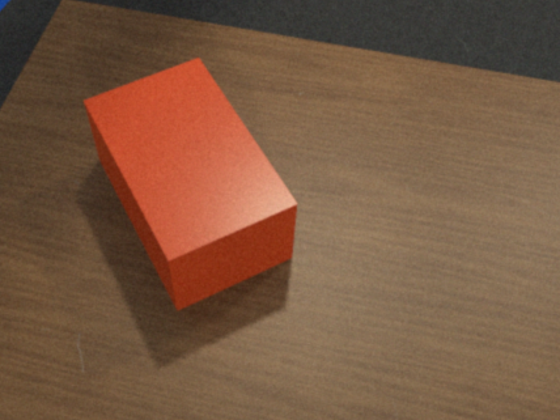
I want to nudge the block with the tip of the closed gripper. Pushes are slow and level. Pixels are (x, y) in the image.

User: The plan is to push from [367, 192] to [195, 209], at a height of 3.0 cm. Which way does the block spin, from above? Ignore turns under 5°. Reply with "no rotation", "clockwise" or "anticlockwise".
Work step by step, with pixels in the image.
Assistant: In the image, it goes mostly left.
The center of mass is at [188, 179]. Projected to the push's height, it's at [187, 169].
The push's line passes below the center of mass.
Pushing left, below the center of mass, turns it clockwise.
Answer: clockwise
